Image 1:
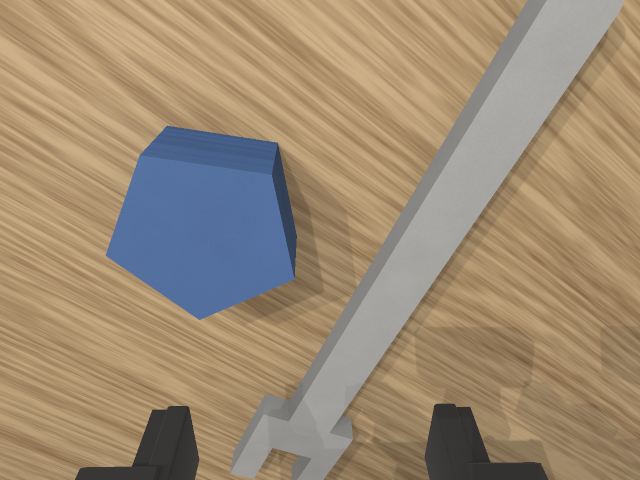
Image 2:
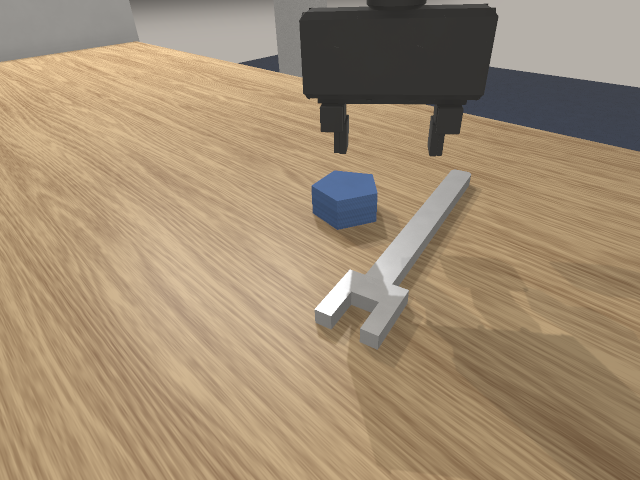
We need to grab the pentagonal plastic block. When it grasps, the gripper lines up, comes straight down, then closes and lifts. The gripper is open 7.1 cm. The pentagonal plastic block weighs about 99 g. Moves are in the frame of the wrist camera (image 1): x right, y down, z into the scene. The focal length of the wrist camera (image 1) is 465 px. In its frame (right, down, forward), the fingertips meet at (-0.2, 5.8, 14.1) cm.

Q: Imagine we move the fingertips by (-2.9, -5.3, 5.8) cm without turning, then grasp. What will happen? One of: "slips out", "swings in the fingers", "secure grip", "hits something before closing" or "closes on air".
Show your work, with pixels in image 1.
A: Open fingertips: (163, 252) and (329, 251)
Their height above the table: 1.0 cm
Way in: a finger hits the pentagonal plastic block at (126, 256).
Answer: hits something before closing
